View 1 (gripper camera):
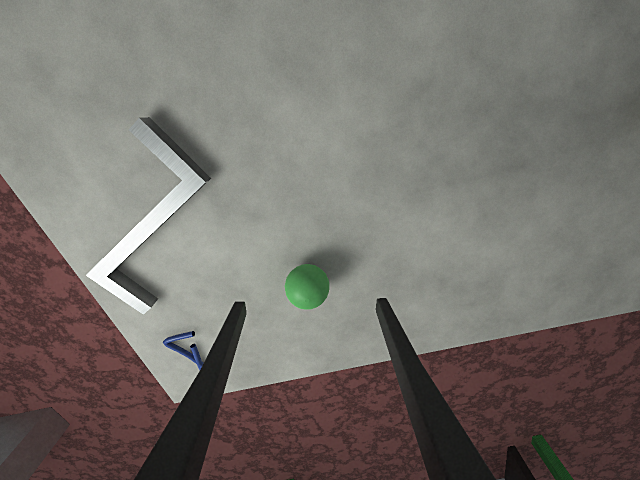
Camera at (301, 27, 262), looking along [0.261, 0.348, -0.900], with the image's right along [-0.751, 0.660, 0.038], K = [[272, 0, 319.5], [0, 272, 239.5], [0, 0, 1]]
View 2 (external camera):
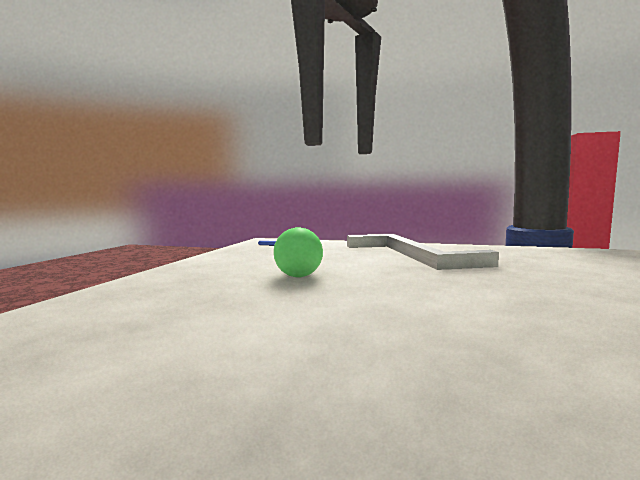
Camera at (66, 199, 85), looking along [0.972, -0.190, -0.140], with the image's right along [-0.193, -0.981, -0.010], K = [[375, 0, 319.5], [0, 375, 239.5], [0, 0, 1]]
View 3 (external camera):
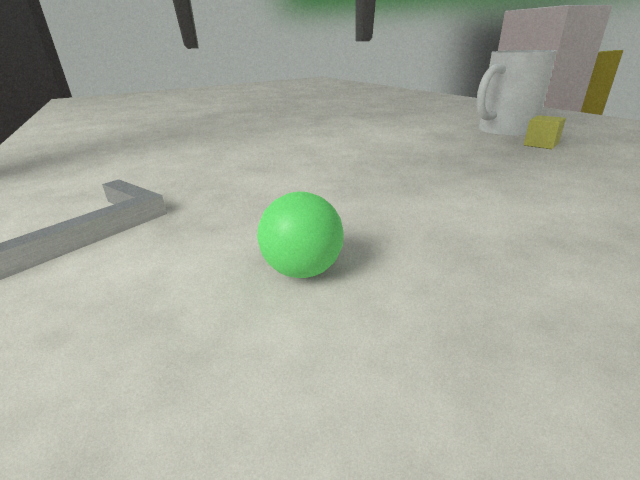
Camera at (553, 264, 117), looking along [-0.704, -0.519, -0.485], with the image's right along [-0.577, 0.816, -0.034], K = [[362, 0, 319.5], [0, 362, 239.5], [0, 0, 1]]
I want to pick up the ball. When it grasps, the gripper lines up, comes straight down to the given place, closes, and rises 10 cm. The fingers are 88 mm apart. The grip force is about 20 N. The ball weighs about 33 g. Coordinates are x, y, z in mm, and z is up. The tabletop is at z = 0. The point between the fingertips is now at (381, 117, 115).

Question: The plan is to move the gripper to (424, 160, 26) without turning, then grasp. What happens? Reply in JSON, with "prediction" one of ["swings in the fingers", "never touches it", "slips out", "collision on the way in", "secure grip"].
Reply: {"prediction": "secure grip"}

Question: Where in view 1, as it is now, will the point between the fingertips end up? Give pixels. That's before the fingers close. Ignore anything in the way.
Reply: (307, 296)

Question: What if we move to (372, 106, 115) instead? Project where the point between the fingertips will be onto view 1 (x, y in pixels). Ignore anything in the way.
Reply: (310, 288)

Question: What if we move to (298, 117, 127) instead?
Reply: (421, 239)

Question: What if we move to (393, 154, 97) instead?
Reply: (330, 325)

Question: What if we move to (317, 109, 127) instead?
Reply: (386, 249)

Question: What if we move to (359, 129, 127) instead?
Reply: (349, 309)

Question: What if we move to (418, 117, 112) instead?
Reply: (273, 330)

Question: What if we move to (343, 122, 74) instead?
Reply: (351, 248)

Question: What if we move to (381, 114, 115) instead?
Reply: (308, 302)
